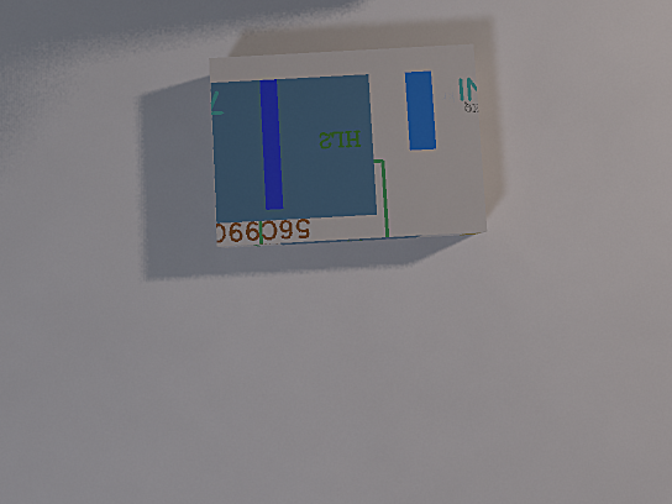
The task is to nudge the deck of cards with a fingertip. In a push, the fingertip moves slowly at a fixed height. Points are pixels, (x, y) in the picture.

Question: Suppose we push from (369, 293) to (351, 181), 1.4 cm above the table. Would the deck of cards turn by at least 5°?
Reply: No
